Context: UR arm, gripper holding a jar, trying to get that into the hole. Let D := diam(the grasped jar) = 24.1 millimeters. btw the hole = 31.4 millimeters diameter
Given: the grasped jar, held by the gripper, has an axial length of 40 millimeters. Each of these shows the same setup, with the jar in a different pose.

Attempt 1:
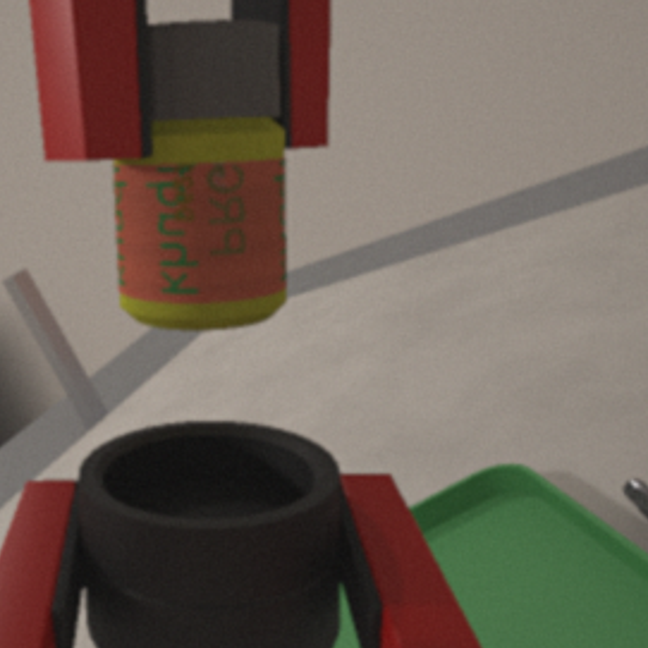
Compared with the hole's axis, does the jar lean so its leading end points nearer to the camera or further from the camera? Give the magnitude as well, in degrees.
0 degrees
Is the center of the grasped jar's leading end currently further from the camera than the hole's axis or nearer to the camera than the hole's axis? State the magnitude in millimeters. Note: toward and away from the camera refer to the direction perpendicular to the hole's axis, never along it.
0.0 mm
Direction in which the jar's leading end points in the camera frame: [0.04, 0.99, 0.15]

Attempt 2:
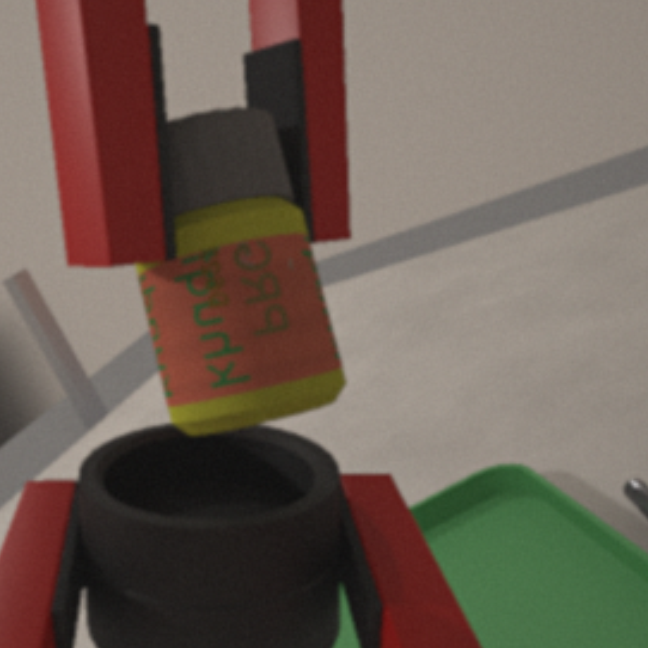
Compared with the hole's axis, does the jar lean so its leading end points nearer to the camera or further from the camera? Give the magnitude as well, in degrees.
Nearer, 16 degrees
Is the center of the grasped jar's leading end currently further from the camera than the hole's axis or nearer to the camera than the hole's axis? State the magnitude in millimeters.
Nearer, 9.6 mm
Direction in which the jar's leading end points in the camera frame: [0.22, 0.96, -0.15]

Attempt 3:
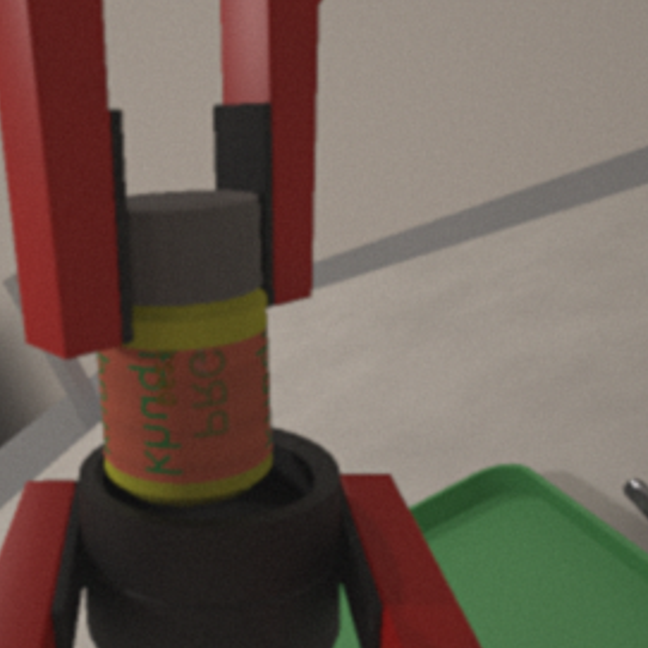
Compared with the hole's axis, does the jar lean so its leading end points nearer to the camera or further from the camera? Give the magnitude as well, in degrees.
Further, 2 degrees
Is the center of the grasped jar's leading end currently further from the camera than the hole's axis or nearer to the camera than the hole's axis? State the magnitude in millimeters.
Nearer, 3.2 mm
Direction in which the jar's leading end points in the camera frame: [0.06, 0.98, 0.19]

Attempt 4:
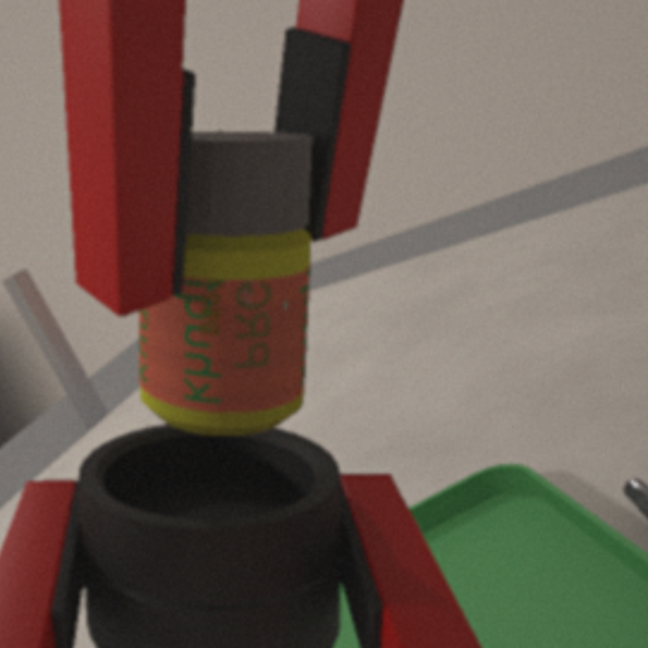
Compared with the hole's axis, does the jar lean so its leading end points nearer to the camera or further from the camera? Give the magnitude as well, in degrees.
Further, 3 degrees
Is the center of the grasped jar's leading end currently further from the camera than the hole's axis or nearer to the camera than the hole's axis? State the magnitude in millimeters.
Further, 0.3 mm
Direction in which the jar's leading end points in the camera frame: [0.00, 0.98, 0.21]

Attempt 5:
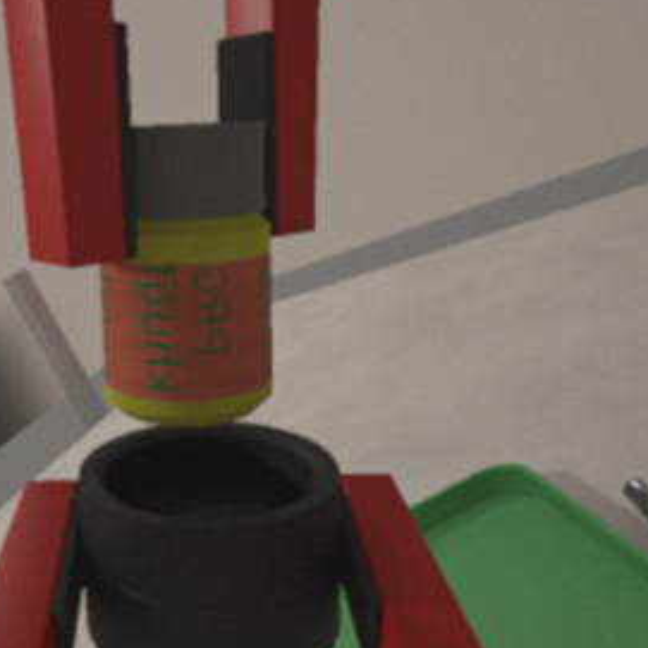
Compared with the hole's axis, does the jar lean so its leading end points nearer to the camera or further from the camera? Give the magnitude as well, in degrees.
0 degrees
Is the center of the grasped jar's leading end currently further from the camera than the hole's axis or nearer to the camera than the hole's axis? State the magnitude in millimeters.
Nearer, 1.9 mm
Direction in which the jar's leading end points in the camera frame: [0.04, 0.99, 0.15]

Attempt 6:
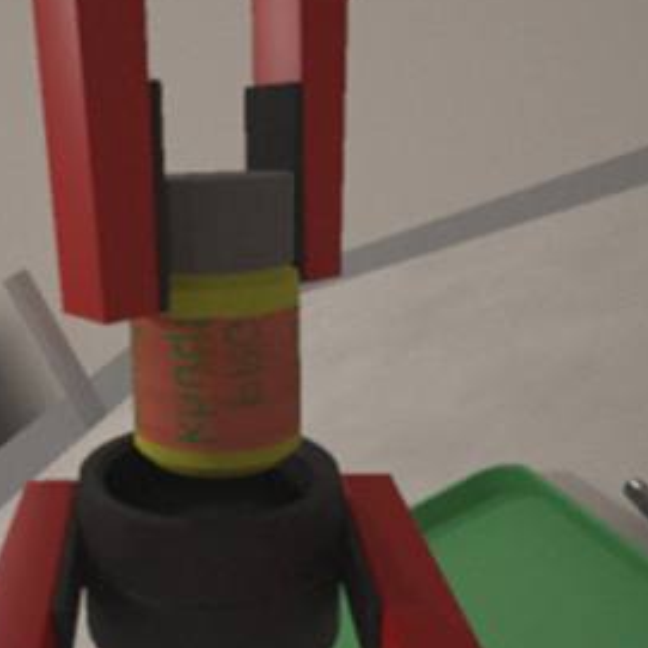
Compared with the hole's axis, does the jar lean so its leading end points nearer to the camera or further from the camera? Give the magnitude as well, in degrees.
0 degrees
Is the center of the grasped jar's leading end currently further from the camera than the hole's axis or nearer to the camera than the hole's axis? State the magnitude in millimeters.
Nearer, 2.0 mm
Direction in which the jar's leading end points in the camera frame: [0.04, 0.99, 0.15]

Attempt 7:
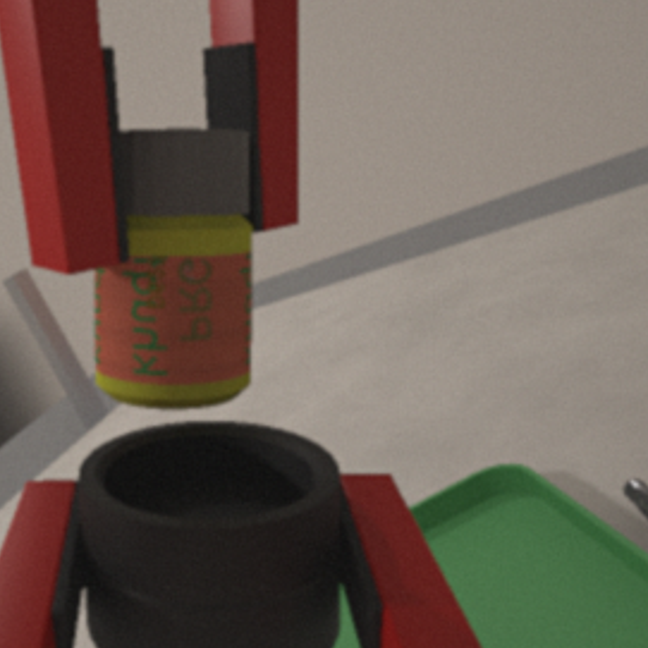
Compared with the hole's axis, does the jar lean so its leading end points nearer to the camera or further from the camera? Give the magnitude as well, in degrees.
Nearer, 4 degrees
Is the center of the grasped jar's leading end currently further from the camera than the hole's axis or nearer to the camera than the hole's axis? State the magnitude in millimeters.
Further, 6.1 mm
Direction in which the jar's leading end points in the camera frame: [0.01, 1.00, 0.09]

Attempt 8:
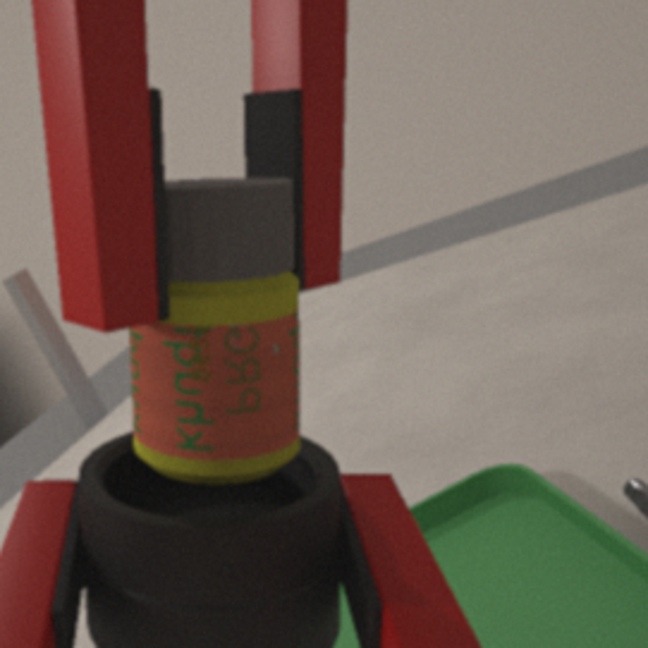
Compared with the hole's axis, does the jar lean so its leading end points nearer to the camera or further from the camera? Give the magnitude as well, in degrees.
0 degrees
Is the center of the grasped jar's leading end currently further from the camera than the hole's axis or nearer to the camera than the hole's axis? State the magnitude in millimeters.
Nearer, 1.9 mm
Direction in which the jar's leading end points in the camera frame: [0.04, 0.99, 0.15]
